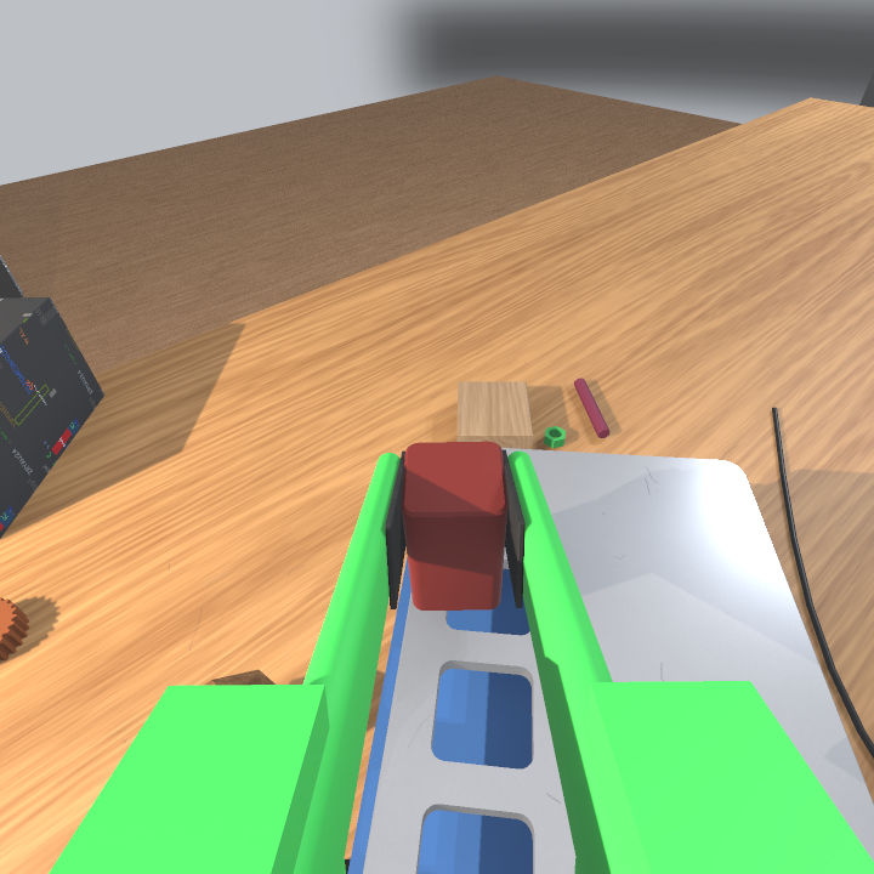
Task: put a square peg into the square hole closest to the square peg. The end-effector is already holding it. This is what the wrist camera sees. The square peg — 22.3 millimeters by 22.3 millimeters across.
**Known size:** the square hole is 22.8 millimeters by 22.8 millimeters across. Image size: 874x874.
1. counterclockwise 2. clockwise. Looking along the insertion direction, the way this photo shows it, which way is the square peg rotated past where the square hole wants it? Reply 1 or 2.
1

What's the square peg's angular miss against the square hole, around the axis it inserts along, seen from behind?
6 degrees counterclockwise

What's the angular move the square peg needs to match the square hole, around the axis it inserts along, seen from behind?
6 degrees clockwise

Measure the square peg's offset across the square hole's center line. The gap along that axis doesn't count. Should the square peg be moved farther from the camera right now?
No

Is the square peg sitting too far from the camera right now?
Yes

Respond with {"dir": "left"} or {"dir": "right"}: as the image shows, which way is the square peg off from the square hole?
{"dir": "left"}
